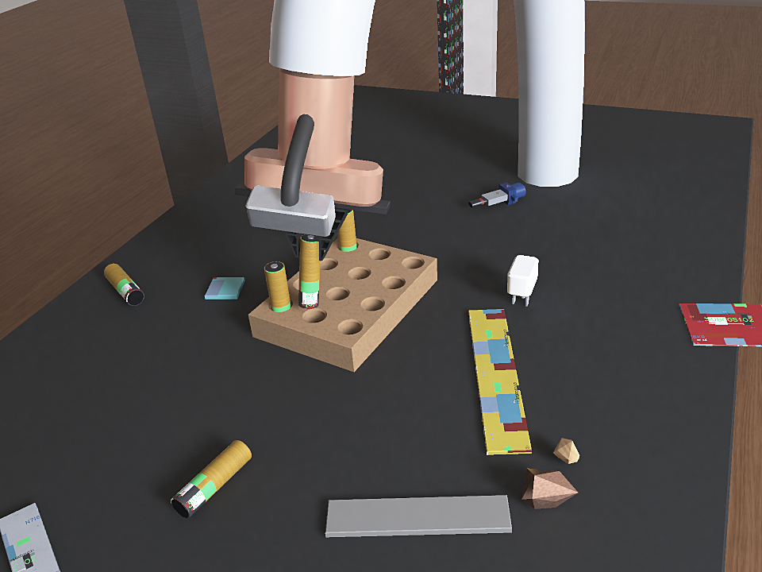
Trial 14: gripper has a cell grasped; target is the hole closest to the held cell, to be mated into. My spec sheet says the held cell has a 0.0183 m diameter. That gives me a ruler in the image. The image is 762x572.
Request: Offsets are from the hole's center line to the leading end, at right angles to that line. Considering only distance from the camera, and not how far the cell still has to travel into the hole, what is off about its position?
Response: It is too far from the camera
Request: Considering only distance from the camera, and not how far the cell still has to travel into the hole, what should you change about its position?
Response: Move it closer to the camera
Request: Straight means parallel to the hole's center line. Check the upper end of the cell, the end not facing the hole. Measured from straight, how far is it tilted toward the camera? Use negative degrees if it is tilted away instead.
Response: -7°
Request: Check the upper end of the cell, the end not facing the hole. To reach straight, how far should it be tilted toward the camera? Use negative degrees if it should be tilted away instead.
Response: 7°
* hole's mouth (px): (314, 315)
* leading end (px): (308, 304)
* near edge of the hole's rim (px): (315, 321)
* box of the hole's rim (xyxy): [303, 309, 325, 322]
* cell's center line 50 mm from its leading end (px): (310, 253)
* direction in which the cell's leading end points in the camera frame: [-0.07, 0.90, 0.44]
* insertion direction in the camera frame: [0.07, 0.82, 0.56]
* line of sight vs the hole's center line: 54°
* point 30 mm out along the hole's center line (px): (310, 288)
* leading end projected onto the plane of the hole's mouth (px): (309, 310)
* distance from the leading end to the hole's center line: 9.6 mm
